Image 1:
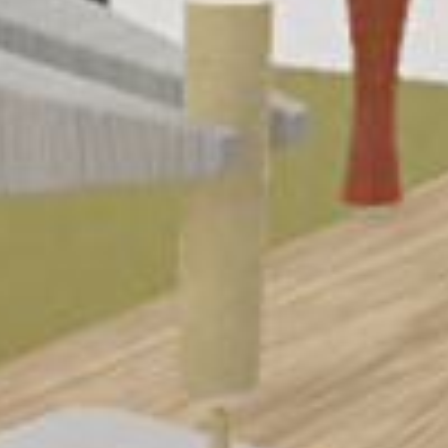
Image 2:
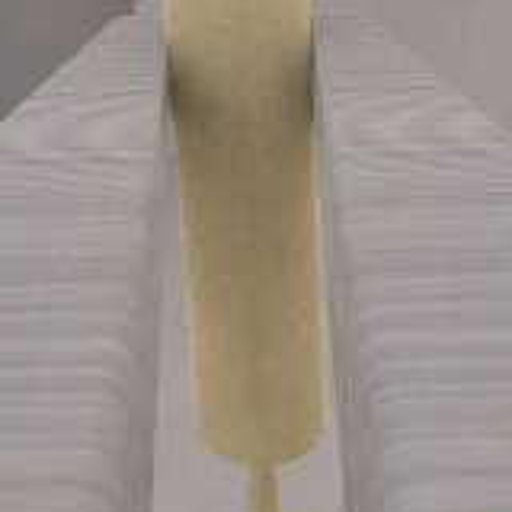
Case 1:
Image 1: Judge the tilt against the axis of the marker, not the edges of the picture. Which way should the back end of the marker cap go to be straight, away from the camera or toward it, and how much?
Toward the camera, 2 degrees.
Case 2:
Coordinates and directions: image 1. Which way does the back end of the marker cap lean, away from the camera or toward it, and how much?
Away from the camera, 2 degrees.
